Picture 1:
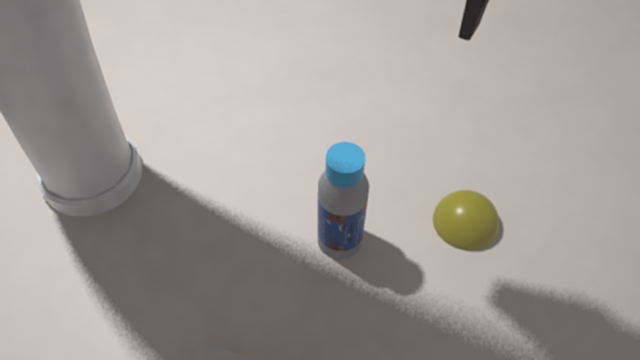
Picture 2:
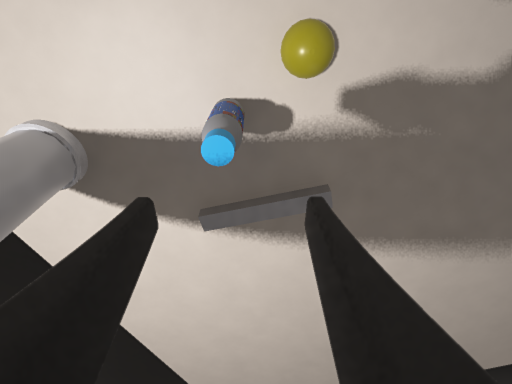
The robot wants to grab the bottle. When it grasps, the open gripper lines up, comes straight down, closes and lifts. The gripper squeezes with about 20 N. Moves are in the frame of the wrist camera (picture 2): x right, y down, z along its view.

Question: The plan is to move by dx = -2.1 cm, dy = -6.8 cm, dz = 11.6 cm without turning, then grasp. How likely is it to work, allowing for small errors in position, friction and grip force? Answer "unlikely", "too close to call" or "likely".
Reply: unlikely

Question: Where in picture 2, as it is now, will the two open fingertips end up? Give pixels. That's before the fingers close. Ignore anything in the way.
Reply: (181, 123) and (256, 123)

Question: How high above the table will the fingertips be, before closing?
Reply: 9.9 cm
